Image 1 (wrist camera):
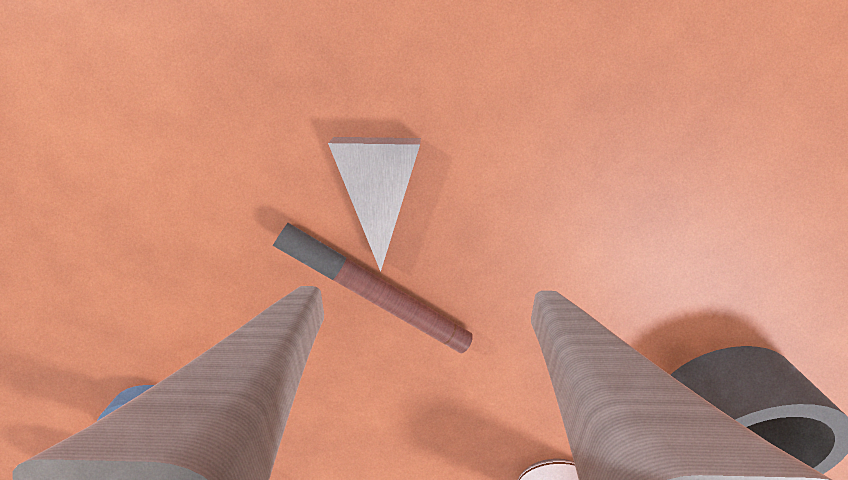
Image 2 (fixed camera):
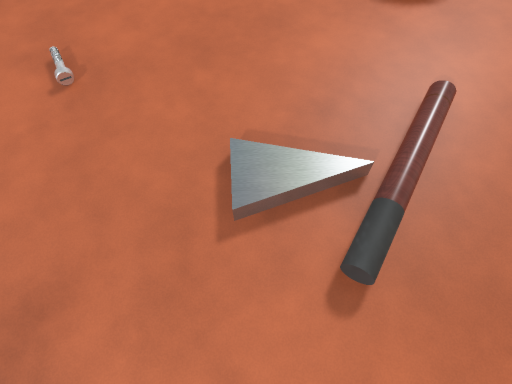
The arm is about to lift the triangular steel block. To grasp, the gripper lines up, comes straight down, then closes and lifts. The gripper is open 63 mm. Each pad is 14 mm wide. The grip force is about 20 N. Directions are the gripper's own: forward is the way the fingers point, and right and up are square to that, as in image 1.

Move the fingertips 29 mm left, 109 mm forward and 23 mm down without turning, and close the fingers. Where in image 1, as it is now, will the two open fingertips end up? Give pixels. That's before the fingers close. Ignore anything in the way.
(323, 214) and (433, 216)

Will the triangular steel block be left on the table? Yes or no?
No
